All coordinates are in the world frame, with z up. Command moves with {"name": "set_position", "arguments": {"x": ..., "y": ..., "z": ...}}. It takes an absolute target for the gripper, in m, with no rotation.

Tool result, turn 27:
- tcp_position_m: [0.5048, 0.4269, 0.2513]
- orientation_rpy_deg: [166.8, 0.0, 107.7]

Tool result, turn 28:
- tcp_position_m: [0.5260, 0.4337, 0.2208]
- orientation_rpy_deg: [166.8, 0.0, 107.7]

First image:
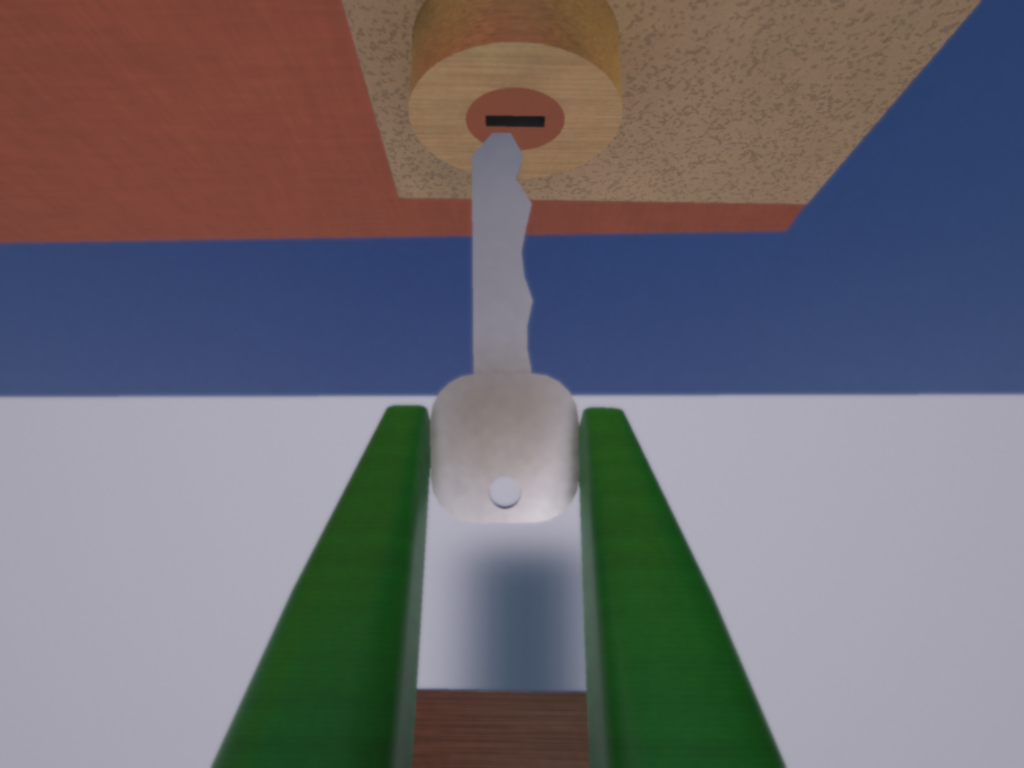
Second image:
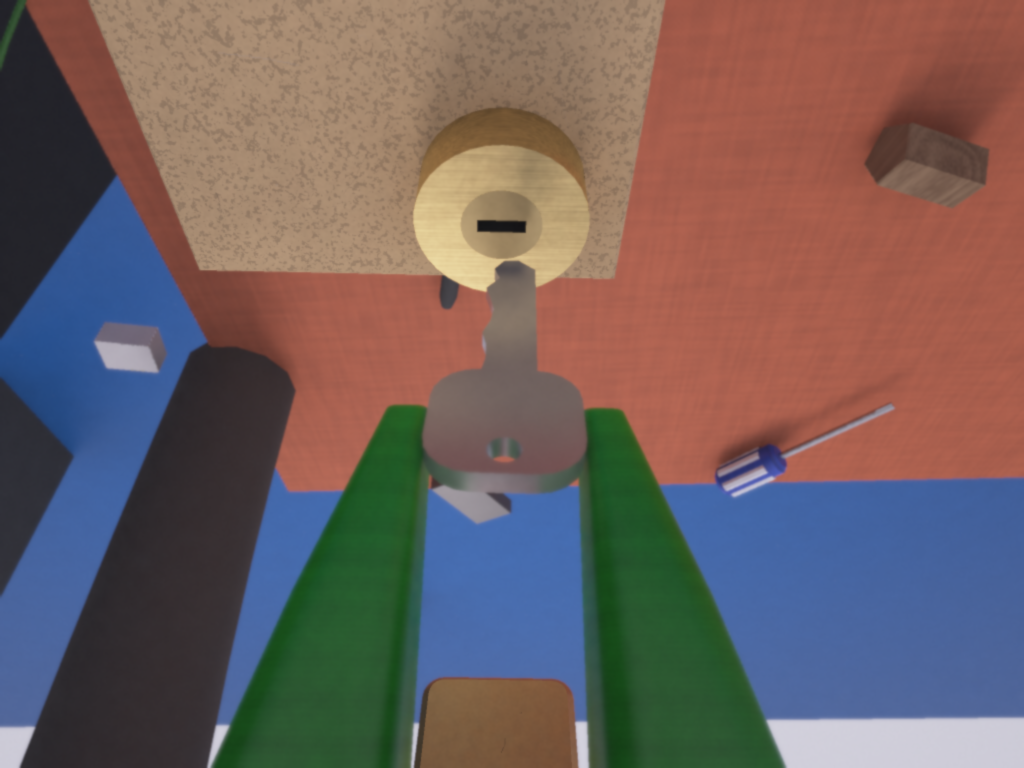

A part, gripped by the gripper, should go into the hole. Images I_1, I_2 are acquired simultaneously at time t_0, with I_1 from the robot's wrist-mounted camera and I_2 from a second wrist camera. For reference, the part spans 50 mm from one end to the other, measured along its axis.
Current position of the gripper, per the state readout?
[0.5260, 0.4337, 0.2208]
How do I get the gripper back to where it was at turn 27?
{"name": "set_position", "arguments": {"x": 0.5048, "y": 0.4269, "z": 0.2513}}
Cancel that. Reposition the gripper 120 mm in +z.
{"name": "set_position", "arguments": {"x": 0.5260, "y": 0.4337, "z": 0.3408}}
